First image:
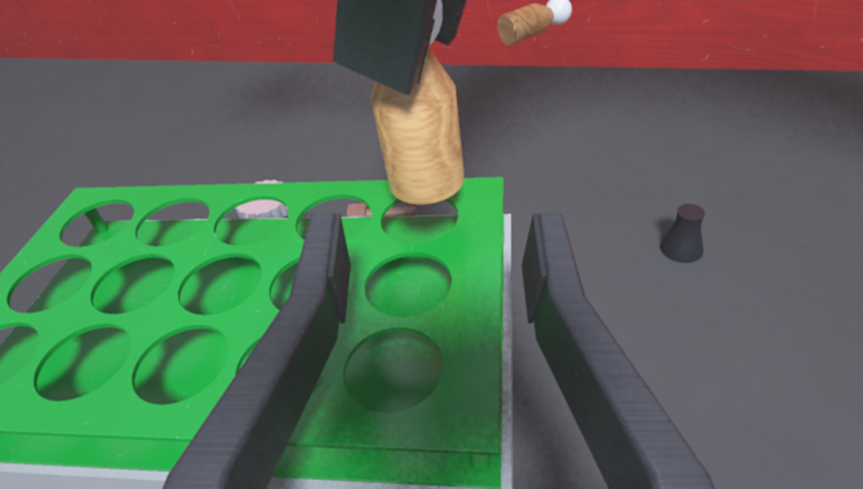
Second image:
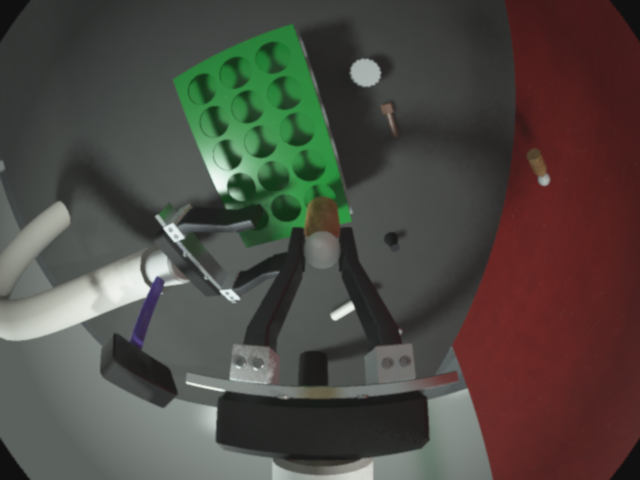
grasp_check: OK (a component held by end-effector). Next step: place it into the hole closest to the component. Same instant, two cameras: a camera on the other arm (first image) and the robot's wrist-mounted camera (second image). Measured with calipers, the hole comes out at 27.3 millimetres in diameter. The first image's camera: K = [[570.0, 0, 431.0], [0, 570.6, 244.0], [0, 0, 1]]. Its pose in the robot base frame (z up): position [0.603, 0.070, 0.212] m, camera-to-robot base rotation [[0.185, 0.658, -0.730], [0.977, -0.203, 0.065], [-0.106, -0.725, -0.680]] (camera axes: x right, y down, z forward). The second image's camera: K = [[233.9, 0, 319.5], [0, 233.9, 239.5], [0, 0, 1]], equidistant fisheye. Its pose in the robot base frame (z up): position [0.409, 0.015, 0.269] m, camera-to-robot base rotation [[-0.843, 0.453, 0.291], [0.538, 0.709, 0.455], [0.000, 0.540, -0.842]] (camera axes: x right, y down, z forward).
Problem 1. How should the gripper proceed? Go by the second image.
Move the component 2.2 mm to the left and 3.7 mm toward the viewer. Then slide it straight in.
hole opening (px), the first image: [419, 217]
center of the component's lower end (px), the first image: [426, 181]
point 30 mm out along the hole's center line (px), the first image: [407, 144]
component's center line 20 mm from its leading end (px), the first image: [418, 129]
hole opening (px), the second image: [319, 199]
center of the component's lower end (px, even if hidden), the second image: [322, 210]
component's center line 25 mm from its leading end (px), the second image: [322, 225]
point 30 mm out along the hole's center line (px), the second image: [319, 214]
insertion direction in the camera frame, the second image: [0.00, -0.54, 0.84]
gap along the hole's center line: 14.7 mm
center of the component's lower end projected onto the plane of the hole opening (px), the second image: [322, 203]
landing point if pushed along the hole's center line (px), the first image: [431, 214]
